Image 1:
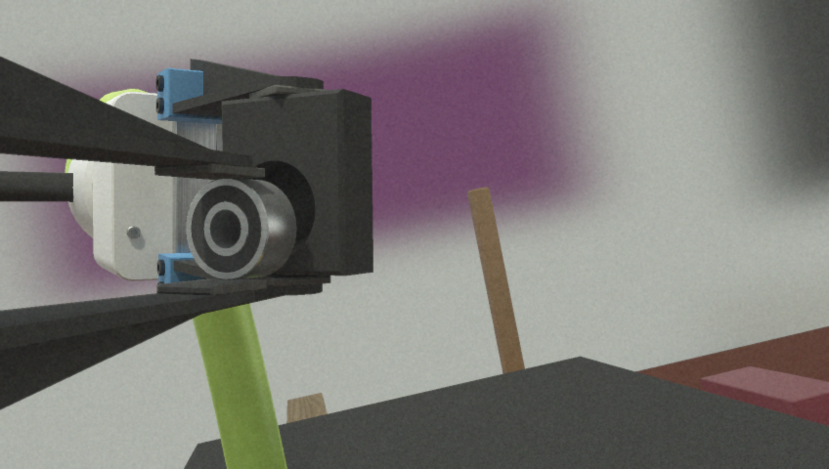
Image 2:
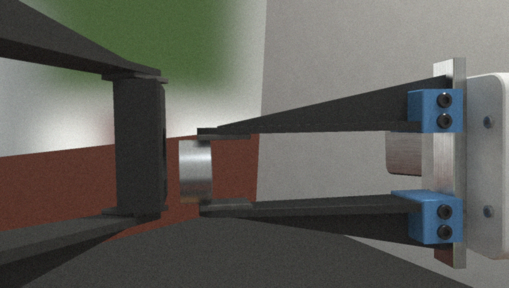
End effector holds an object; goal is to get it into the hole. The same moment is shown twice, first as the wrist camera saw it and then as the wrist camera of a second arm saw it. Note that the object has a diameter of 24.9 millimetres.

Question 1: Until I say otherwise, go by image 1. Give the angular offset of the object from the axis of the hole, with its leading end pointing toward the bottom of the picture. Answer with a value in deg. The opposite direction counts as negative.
0
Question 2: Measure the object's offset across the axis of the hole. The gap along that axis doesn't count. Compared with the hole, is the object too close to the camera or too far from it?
Too far
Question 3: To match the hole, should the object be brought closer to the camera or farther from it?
Closer
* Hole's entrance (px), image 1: (273, 209)
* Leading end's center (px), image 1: (255, 228)
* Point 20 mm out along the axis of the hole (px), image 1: (223, 208)
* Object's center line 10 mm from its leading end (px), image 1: (230, 228)
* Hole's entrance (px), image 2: (164, 160)
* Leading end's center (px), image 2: (180, 172)
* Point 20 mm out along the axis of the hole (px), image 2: (215, 158)
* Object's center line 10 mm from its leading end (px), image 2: (205, 171)
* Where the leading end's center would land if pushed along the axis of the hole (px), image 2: (164, 172)
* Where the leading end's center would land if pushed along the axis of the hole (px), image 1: (269, 228)
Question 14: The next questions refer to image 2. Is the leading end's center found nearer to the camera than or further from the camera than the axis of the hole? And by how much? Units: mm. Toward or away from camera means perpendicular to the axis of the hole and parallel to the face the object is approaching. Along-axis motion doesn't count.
Nearer, 1.0 mm
